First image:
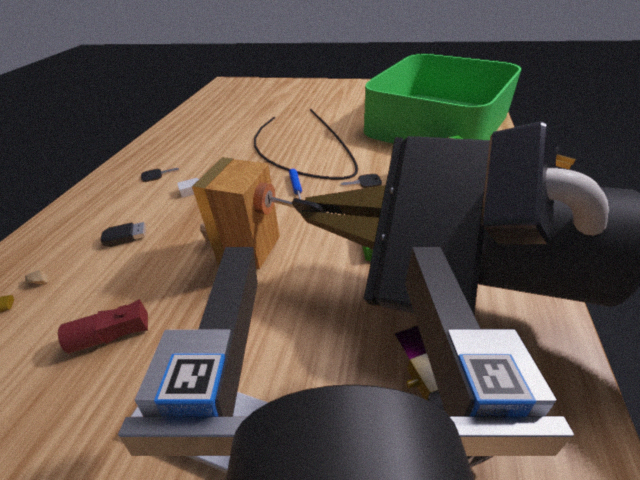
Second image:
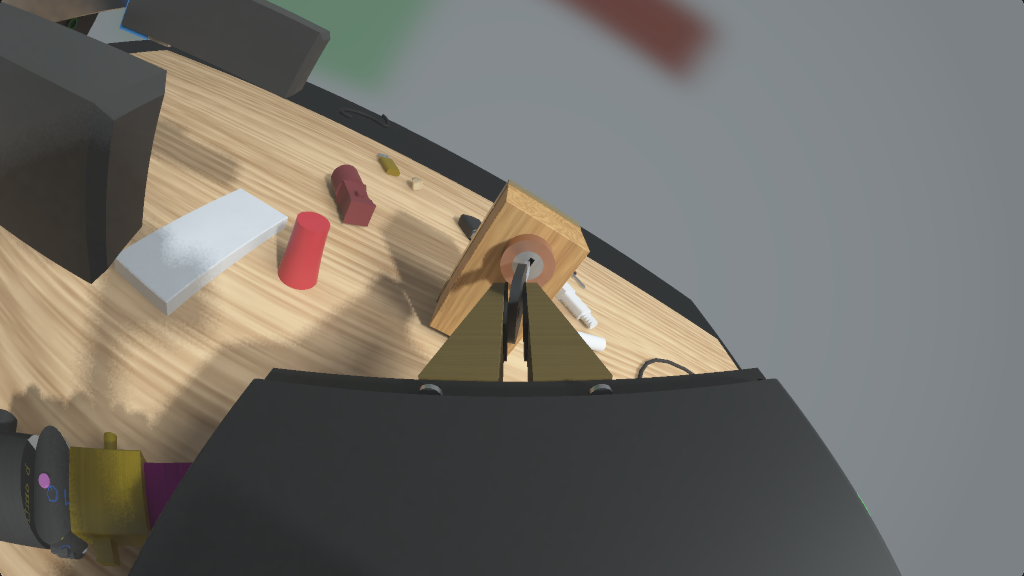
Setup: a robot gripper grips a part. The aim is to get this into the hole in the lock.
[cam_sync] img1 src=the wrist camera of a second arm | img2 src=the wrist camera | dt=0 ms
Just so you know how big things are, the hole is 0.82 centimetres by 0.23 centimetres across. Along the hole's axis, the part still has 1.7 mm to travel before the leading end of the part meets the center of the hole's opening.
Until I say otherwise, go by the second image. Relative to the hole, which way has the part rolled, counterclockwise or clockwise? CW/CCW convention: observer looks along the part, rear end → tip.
counterclockwise
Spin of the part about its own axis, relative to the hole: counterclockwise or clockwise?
counterclockwise
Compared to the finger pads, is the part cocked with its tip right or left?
right
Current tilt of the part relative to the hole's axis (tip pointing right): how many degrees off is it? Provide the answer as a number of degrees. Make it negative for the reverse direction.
+7
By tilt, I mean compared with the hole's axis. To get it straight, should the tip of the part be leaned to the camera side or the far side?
Lean it 4° to the camera side.
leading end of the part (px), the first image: (270,199)
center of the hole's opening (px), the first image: (268,199)
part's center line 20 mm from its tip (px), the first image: (292,205)
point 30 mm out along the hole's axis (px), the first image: (304,204)
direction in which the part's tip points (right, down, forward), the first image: [-0.89, -0.26, 0.37]
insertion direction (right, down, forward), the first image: [-0.94, -0.17, 0.28]
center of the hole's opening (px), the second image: (527,265)
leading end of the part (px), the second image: (527,267)
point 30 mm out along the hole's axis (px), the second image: (528,300)
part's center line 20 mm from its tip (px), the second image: (521,286)
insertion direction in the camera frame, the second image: [0.02, -0.48, 0.87]
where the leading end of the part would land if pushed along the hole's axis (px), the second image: (527,265)
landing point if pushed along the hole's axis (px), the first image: (268,199)
